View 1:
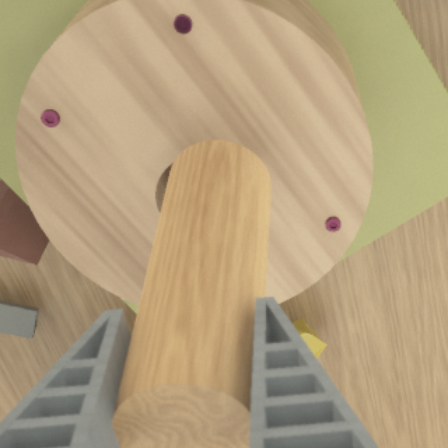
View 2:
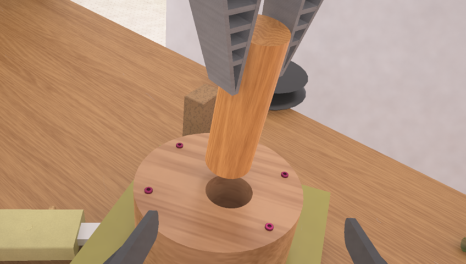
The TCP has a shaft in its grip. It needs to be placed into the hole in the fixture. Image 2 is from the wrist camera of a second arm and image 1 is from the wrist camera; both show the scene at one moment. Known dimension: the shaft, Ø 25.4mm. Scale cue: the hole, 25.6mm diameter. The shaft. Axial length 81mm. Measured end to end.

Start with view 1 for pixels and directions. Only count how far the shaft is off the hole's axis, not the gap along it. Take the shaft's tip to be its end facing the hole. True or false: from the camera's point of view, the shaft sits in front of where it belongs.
True
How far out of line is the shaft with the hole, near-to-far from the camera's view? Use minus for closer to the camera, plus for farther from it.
-11 mm
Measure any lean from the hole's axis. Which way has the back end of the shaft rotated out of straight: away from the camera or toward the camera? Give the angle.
Away from the camera, 8°
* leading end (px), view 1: [220, 184]
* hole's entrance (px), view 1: [204, 199]
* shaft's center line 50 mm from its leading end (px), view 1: [201, 317]
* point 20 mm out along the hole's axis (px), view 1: [198, 234]
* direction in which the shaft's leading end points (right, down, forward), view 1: [-0.06, -0.67, 0.74]
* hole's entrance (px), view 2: [229, 190]
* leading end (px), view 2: [228, 160]
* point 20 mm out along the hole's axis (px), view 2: [233, 162]
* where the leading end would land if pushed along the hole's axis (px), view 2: [226, 176]
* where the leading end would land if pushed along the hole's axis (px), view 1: [223, 165]
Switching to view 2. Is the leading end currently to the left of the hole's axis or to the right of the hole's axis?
left
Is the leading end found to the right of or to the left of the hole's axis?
left
